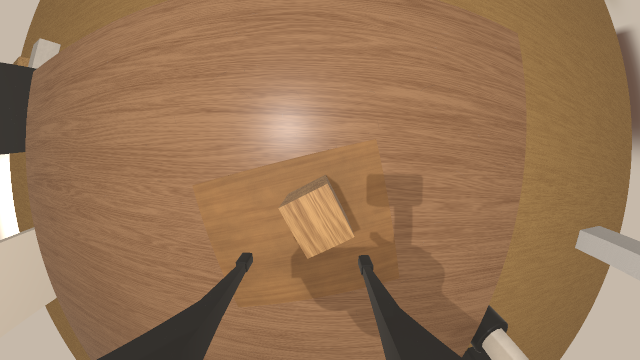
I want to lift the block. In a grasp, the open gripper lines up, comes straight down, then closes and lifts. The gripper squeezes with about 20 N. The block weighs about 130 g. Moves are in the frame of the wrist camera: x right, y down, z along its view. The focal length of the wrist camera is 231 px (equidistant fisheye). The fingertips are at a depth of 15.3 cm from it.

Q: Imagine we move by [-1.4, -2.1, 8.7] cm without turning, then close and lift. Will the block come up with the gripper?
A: No.

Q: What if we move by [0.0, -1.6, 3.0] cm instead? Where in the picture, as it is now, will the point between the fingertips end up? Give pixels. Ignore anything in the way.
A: [306, 228]

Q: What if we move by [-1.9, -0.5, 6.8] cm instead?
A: [289, 231]

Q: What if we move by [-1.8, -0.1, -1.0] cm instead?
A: [276, 263]

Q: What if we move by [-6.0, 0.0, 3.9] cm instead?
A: [240, 242]
